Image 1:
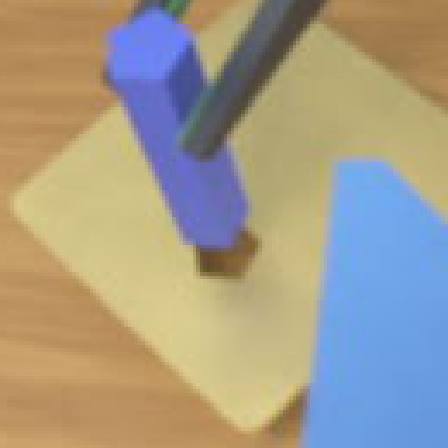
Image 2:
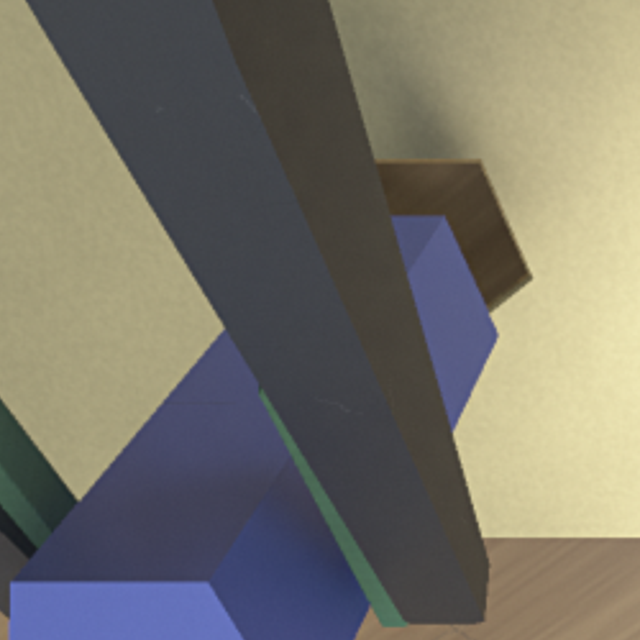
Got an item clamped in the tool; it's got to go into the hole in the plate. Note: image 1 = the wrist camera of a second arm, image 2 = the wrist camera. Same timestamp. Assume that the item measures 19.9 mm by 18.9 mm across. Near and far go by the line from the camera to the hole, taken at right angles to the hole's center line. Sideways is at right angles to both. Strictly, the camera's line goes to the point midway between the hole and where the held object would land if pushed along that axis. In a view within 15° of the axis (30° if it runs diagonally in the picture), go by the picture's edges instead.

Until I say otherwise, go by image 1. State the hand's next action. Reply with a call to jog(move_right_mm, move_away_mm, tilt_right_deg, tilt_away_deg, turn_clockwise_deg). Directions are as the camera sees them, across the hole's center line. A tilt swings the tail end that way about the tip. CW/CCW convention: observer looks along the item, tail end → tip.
jog(0.1, 0.0, 0, 0, 0)

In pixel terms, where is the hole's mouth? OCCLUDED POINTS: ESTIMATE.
x=225, y=249

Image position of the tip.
x=212, y=218

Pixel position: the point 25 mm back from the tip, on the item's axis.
x=193, y=169

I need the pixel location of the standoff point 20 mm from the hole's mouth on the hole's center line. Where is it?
x=211, y=214

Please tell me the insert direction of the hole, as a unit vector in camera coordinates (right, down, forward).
[0.01, 0.47, 0.88]

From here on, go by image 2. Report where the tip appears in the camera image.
x=395, y=303

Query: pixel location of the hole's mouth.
x=431, y=246

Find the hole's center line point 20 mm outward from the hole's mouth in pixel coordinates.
x=391, y=309

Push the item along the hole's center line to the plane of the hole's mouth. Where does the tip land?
x=431, y=247

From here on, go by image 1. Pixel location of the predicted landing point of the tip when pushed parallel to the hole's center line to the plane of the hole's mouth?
x=224, y=249
